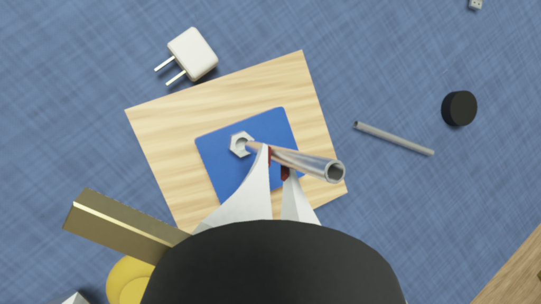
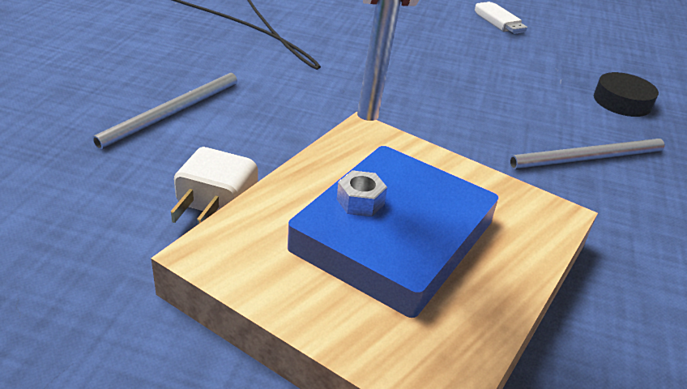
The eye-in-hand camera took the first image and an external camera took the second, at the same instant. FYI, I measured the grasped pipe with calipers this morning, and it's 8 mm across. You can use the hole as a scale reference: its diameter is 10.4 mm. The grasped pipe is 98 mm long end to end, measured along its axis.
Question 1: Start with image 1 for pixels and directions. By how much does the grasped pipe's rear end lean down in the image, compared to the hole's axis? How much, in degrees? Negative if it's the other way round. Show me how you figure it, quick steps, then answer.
Tip at [250, 146]
50 mm back along its center line: [280, 155]
If it were straight, that would be at [275, 154]
The difference has a component of 1.5 px down in the image
At about 2.12 px/mm, that's 1.5 / 2.12 = 0.7 mm
Its rear end leans asin(0.7 / 50) = 1° that way, so its tip points up in the image
Final answer: 1
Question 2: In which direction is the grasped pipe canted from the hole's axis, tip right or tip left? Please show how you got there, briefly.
Tip at [250, 146]
50 mm back along its center line: [280, 155]
If it were straight, that would be at [275, 154]
The difference has a component of 5.0 px right
At about 2.02 px/mm, that's 5.0 / 2.02 = 2.5 mm
Its rear end leans asin(2.5 / 50) = 3° that way, so its tip points left
Final answer: left
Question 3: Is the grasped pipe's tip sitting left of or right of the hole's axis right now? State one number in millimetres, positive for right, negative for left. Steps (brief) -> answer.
Tip at [250, 146], hole at [242, 144]
Gap along the axis ≈ 31.7 mm
Pushed straight in, it lands at [240, 143]
Its miss has a component of 1.9 px left
Scale that way ≈ 1.36 px/mm
Offset = 1.9 / 1.36 = 1.4 mm
Final answer: -1.4
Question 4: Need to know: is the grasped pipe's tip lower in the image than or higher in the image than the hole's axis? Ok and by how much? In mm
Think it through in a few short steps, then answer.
Tip at [250, 146], hole at [242, 144]
Gap along the axis ≈ 31.7 mm
Pushed straight in, it lands at [240, 143]
Its miss has a component of 1.1 px up in the image
Scale that way ≈ 1.38 px/mm
Offset = 1.1 / 1.38 = 0.8 mm
Final answer: 0.8 mm higher
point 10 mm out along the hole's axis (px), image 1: [245, 145]
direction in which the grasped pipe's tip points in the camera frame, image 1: [-0.35, -0.11, 0.93]
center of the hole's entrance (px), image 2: [362, 183]
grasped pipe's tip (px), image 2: [367, 115]
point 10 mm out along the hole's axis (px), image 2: [365, 163]
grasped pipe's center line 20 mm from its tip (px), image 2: [376, 65]
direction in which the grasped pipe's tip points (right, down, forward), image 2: [-0.13, 0.79, 0.60]
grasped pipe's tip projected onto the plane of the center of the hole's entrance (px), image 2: [359, 183]
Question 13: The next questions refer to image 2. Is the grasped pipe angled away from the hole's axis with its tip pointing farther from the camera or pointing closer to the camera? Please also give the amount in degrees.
1 degree closer
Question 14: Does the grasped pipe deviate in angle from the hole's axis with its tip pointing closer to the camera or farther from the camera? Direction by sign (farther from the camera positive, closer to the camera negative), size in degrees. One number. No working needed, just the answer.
-1
